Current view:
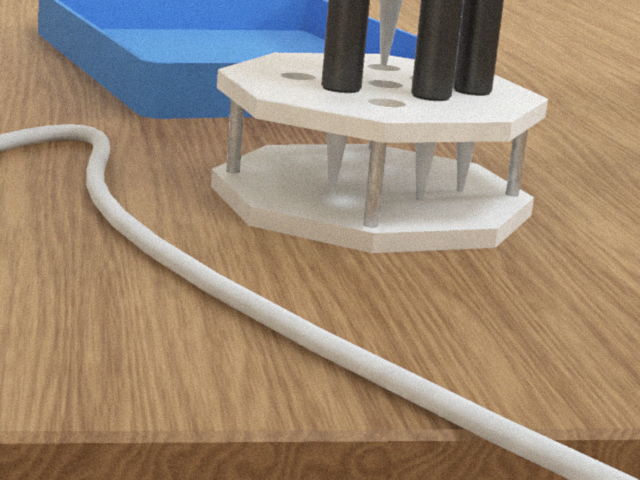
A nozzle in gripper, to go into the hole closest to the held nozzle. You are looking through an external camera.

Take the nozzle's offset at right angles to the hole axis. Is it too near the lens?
No
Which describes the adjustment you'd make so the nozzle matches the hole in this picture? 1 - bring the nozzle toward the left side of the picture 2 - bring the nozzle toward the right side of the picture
2
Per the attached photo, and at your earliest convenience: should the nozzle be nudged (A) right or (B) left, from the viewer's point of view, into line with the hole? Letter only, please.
A
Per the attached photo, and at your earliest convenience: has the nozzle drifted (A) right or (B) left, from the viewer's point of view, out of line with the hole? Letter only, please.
B
